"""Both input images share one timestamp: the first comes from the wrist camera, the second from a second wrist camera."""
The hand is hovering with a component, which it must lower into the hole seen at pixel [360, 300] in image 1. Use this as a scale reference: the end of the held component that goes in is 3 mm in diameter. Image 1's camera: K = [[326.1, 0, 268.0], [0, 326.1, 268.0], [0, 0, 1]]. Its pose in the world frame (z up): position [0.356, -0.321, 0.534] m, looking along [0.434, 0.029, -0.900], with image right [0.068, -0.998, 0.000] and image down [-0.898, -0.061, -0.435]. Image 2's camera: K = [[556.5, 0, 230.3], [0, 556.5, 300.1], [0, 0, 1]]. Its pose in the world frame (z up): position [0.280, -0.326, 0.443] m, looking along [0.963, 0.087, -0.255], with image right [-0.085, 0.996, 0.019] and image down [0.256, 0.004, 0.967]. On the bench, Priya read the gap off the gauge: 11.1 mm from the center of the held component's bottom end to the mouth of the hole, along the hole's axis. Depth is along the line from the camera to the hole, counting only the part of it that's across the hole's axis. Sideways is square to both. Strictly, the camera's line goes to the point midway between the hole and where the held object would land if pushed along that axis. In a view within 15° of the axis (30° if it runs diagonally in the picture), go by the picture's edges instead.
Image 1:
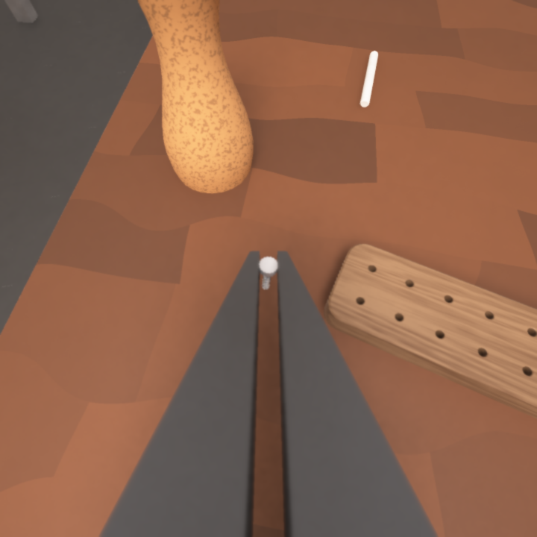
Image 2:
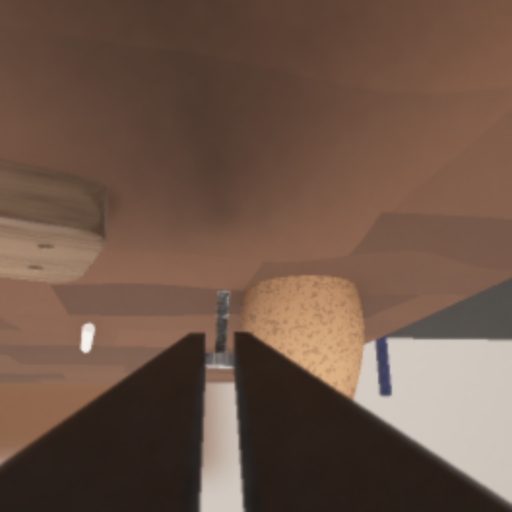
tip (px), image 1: (265, 286)
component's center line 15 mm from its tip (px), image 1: (268, 269)
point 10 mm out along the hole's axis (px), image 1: (366, 292)
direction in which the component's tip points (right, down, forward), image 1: [-0.07, 0.49, 0.87]
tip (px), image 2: (223, 291)
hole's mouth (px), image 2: (45, 247)
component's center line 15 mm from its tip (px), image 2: (220, 353)
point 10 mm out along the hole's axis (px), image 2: (43, 286)
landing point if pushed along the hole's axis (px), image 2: (222, 248)
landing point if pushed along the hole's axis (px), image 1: (265, 295)
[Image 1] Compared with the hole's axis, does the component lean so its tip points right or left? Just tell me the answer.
left
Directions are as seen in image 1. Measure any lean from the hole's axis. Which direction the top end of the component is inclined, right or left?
It is inclined to the right.
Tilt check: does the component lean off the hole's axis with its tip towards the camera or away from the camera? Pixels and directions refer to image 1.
towards
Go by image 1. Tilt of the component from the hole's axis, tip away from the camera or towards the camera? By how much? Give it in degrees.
towards, 5°
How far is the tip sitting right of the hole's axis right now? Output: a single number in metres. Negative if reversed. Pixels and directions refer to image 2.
+0.0426
